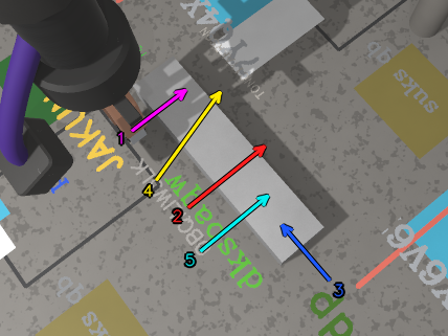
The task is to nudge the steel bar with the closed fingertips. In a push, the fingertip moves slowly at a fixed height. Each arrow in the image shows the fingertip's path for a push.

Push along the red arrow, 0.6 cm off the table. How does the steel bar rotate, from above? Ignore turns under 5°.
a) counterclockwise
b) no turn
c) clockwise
a

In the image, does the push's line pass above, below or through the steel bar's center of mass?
Below it

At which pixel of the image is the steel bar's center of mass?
(225, 158)

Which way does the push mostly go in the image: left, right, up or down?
right

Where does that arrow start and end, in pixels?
From (189, 206) to (264, 146)
